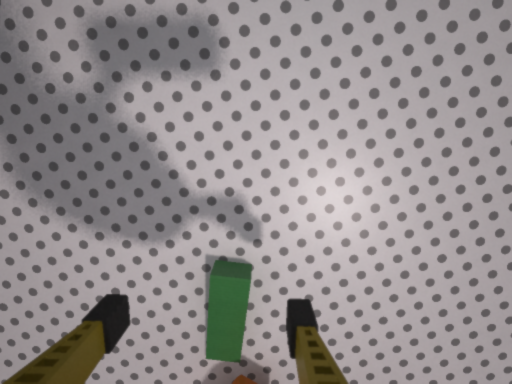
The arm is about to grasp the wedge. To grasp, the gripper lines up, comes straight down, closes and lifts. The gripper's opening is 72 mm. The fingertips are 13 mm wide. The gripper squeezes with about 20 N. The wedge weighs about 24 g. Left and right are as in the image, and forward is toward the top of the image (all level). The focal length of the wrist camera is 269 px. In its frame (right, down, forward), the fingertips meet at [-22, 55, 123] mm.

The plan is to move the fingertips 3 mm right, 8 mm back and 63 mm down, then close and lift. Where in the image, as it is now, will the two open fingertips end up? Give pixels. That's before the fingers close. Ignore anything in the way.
[177, 262] and [281, 265]

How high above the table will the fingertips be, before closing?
6 mm

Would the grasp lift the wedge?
Yes.
